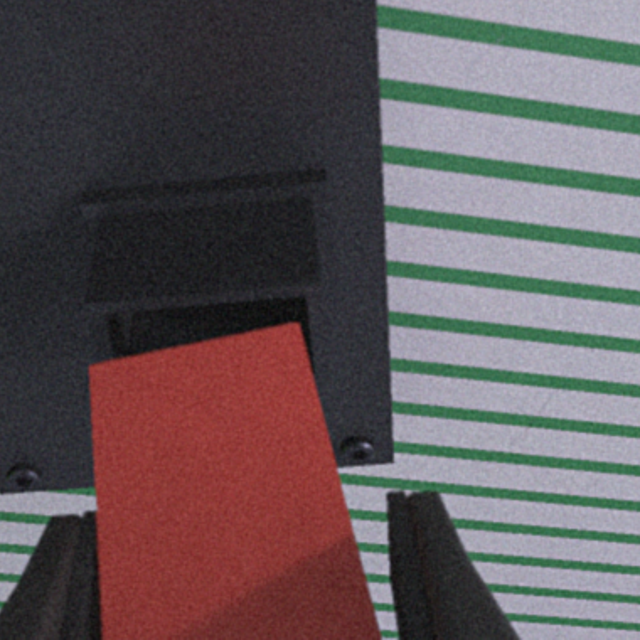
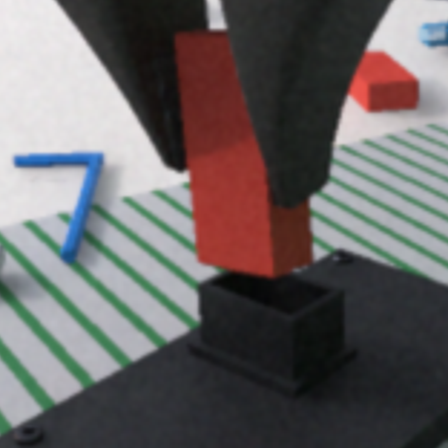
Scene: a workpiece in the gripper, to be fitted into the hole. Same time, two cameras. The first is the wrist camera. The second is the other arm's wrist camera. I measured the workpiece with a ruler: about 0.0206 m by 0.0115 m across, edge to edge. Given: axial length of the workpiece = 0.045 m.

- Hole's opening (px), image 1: (211, 345)
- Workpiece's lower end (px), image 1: (200, 372)
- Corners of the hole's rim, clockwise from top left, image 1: (102, 313), (306, 295), (314, 374), (123, 390)
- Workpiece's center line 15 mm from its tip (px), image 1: (224, 521)
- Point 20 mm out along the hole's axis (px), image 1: (207, 522)
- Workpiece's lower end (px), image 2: (255, 264)
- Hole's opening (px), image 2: (270, 287)
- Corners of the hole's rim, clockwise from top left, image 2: (208, 283), (251, 261), (332, 290), (290, 315)
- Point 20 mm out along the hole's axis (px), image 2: (266, 195)
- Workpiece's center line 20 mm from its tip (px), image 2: (247, 163)
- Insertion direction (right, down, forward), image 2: [-0.02, 0.90, 0.44]
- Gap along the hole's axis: 7.0 mm
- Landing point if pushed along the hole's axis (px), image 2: (257, 295)
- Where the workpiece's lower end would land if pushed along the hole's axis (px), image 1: (202, 318)
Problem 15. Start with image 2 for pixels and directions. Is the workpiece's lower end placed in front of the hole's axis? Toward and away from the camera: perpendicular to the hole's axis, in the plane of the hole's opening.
Yes
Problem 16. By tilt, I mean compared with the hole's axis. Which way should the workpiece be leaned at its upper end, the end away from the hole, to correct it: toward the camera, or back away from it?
Toward the camera
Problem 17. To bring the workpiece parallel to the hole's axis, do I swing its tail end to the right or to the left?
Right
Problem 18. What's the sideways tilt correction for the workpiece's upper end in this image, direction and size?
Right, 2°
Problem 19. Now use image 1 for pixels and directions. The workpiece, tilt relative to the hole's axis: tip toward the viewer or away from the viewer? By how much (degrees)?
5° toward
